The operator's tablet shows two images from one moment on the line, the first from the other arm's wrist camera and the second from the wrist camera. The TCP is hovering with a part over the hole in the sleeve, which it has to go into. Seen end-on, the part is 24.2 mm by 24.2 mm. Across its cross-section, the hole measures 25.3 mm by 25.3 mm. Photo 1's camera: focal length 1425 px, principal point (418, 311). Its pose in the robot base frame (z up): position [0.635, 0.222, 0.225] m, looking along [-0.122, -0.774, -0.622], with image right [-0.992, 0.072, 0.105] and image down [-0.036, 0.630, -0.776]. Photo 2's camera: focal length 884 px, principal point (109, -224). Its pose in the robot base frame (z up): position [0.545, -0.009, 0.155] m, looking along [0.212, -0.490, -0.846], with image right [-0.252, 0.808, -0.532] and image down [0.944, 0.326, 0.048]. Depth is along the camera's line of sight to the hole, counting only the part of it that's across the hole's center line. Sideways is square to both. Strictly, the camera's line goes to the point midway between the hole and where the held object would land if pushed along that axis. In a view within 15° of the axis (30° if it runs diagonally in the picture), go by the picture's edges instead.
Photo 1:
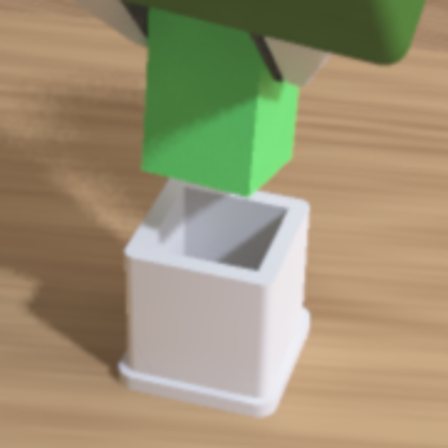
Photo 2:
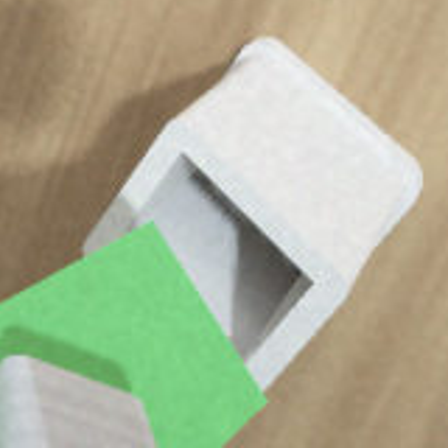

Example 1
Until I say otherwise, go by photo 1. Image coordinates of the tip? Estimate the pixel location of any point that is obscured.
(218, 164)
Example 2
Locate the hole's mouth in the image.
(220, 227)
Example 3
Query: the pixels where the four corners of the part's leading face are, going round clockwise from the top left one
(141, 170), (190, 132), (291, 158), (248, 198)
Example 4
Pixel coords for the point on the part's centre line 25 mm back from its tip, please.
(226, 53)
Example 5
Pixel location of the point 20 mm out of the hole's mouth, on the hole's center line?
(221, 151)
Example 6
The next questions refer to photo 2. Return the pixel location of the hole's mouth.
(203, 268)
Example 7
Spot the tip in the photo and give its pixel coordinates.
(156, 351)
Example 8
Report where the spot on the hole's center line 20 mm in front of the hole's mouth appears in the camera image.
(137, 345)
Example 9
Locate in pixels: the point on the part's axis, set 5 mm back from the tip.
(133, 368)
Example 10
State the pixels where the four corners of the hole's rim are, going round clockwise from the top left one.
(182, 150), (314, 282), (225, 387), (106, 255)
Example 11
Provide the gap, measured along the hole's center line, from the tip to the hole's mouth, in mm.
18 mm
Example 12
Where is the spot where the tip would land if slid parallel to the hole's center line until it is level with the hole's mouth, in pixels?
(214, 280)
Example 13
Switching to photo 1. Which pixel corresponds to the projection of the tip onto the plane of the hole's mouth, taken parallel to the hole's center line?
(217, 233)
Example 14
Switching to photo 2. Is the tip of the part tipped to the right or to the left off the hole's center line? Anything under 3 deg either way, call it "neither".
Right
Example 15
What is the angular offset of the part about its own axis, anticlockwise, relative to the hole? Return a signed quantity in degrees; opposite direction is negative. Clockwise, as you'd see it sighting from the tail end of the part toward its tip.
-7
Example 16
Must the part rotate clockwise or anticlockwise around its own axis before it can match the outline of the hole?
Anticlockwise
